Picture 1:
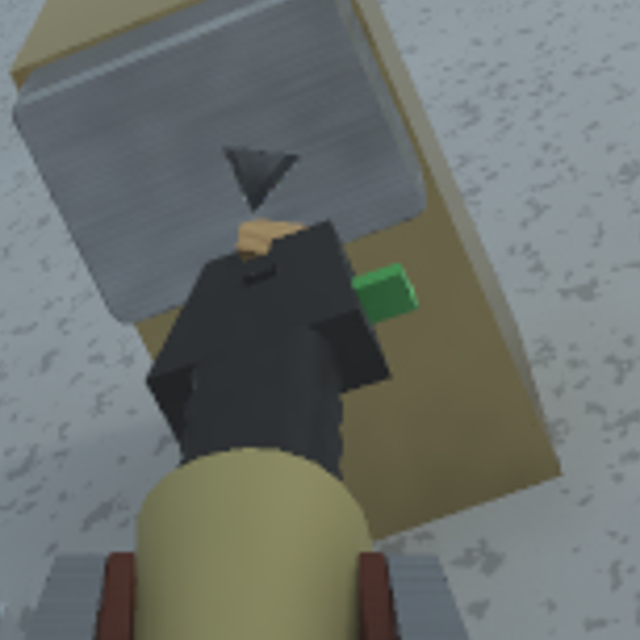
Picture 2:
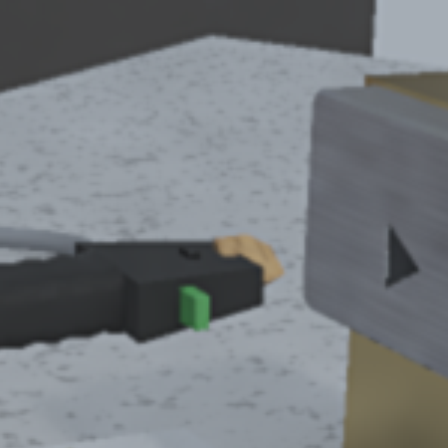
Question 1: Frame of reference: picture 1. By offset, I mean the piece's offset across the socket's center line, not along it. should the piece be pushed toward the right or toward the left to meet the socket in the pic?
toward the left
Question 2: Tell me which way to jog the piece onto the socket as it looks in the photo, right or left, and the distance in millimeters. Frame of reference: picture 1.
Left, 3 millimeters
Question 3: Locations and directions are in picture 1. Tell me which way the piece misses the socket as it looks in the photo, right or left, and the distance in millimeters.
Right, 3 millimeters
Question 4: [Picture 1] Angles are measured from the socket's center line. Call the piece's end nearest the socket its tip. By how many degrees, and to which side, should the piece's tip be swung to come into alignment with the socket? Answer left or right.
3 degrees, left
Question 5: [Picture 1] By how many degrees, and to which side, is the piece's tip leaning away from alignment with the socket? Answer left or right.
3 degrees, right
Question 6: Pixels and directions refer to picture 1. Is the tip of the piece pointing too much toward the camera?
Yes
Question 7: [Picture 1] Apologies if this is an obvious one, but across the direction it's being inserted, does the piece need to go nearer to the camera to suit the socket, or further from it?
further
